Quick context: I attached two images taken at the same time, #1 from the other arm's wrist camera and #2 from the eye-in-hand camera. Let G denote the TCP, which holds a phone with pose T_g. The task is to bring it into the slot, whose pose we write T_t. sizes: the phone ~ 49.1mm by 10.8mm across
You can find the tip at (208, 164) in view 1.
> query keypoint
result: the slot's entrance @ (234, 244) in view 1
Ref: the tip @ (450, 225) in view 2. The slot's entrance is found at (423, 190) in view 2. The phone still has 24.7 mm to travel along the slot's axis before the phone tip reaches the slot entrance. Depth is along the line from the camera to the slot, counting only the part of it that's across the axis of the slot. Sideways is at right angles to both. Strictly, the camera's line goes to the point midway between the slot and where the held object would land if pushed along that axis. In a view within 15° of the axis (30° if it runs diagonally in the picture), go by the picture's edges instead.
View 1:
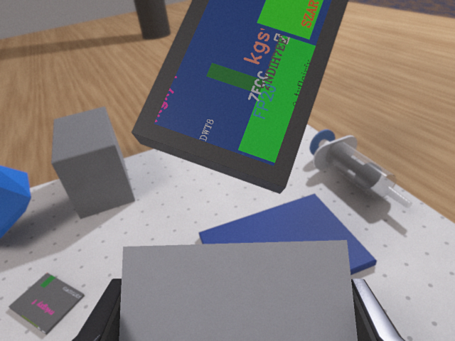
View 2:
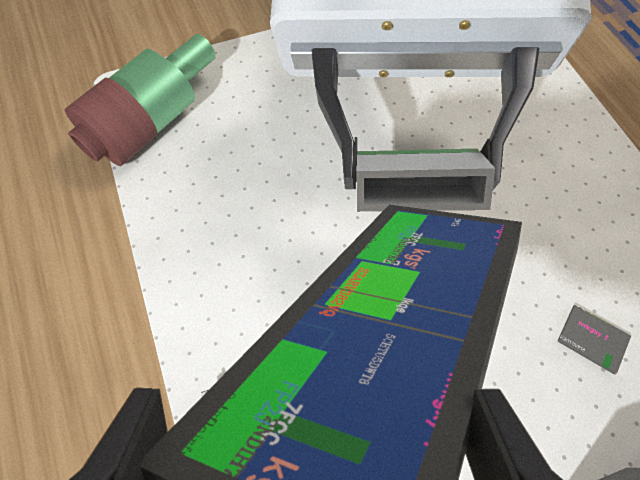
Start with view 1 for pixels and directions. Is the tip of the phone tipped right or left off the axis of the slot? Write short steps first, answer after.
Tip at (208, 164)
50 mm back along its center line: (260, 32)
If it were straight, that would be at (205, 24)
The difference has a component of 54.0 px right
At about 2.9 px/mm, that's 54.0 / 2.9 = 18.6 mm
Its tail end leans asin(18.6 / 50) = 22° that way, so its tip points left
Answer: Left

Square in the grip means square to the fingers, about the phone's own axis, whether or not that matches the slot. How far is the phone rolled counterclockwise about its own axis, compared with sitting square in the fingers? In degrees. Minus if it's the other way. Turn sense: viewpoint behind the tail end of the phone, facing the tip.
+3

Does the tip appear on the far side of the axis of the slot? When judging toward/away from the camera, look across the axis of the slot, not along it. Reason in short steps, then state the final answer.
View 1: tip at (208, 164), slot at (234, 244)
View 2: tip at (450, 225), slot at (423, 190)
Let g be the gap along the axis, d the offset away from view 1's camera, and s the offset to the right in view 1
s ≈ -7.3 mm
In view 1 it looks 24.6 mm out along the axis: 1.0 g - 0.02 d = 24.6
In view 2 it looks 16.0 mm out along the axis: 0.35 g + 0.87 d - 0.34 s = 16.0
Solving: g = 24.7 mm, d = 5.6 mm
Answer: Yes

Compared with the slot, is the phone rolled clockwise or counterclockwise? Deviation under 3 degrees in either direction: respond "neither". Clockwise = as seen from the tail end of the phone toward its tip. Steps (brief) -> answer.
Across its tip, its midline runs from (135, 138) to (282, 191)
Matched to the slot, that would run from (135, 138) to (282, 191)
So it's rolled about 0°
Answer: neither

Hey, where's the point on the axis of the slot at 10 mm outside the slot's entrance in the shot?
(233, 208)

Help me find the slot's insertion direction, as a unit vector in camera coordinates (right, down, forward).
[0.03, 0.97, -0.23]

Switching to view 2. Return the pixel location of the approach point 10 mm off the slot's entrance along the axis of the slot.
(426, 198)

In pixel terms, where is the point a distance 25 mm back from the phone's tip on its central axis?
(434, 253)

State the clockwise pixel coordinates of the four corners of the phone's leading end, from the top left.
(389, 204), (522, 221), (517, 249), (388, 229)

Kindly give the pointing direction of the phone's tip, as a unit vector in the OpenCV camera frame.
[0.44, -0.40, 0.80]

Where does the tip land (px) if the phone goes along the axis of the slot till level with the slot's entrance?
(440, 203)

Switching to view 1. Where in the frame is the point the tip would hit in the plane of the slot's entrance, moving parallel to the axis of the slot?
(209, 245)

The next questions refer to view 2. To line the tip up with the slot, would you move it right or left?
Left

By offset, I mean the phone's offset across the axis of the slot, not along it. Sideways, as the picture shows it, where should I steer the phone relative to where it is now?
Further left
